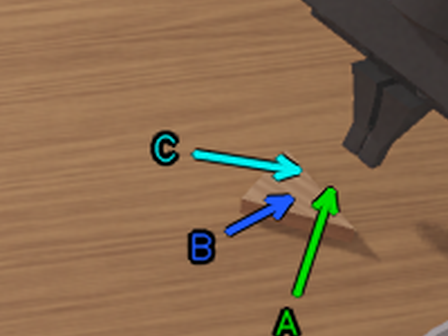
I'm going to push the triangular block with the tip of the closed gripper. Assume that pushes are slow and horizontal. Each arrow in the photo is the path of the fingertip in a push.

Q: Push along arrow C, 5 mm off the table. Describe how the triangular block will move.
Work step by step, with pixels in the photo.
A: The push goes from (196, 154) to (296, 170).
In the photo, it goes mostly right.
The center of mass is at (292, 199).
The push's line passes above the center of mass.
Pushing right, above the center of mass, turns it clockwise.
Answer: It slides, and turns clockwise by about 40° (seen from above).
